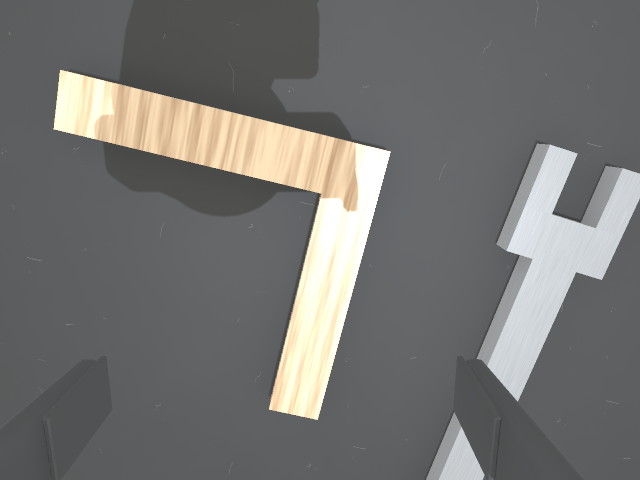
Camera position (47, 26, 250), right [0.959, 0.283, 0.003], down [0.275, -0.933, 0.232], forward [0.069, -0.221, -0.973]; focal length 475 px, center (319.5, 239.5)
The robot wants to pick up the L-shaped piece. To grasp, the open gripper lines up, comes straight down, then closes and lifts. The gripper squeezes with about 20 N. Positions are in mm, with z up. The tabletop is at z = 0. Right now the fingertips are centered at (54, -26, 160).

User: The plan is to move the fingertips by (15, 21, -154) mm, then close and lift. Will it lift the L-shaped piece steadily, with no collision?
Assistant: Yes.

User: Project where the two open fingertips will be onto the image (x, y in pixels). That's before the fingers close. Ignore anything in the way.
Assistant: (273, 198) and (412, 198)
